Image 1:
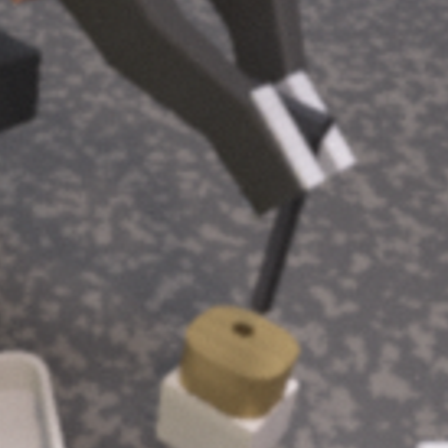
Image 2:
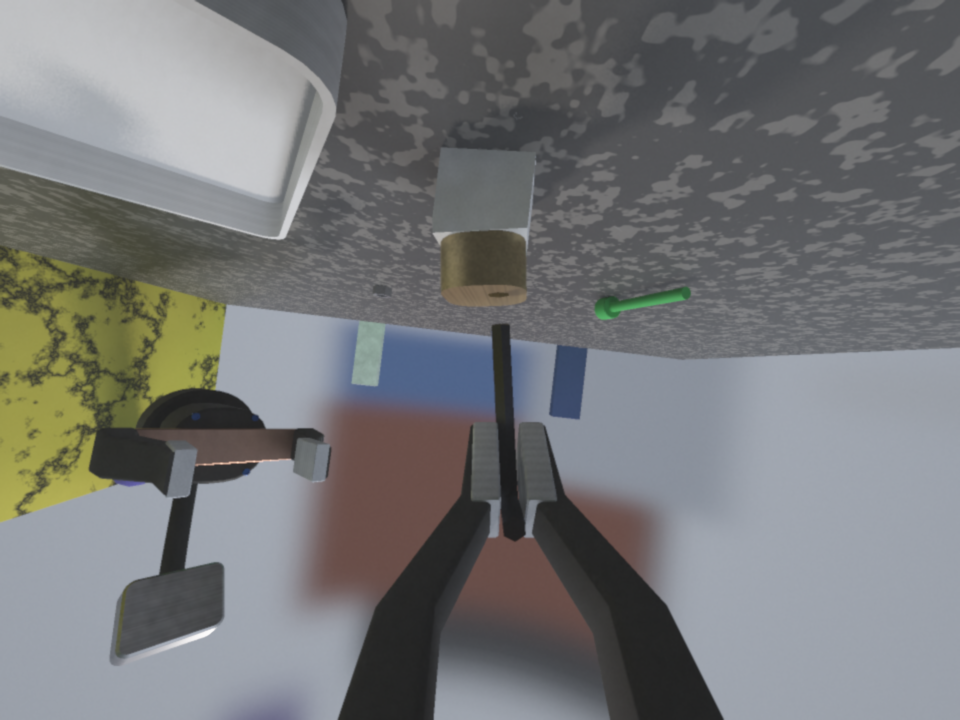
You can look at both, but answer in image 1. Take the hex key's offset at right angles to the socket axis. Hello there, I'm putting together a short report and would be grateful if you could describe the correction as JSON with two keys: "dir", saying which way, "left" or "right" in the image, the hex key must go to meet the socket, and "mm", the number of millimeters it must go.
{"dir": "left", "mm": 3}

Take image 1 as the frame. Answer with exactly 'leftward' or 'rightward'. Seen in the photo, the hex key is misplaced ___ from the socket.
rightward

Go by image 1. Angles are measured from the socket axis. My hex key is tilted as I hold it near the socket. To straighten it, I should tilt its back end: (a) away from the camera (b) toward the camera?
b

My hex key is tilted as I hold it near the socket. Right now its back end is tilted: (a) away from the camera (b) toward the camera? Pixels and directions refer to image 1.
a

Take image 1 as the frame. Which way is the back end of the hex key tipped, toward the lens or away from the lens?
Away from the lens

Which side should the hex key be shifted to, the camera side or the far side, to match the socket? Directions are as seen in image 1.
The far side, 1 mm.

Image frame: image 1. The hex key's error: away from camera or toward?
Toward the camera.

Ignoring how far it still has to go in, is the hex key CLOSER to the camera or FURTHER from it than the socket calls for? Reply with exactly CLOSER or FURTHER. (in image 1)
CLOSER
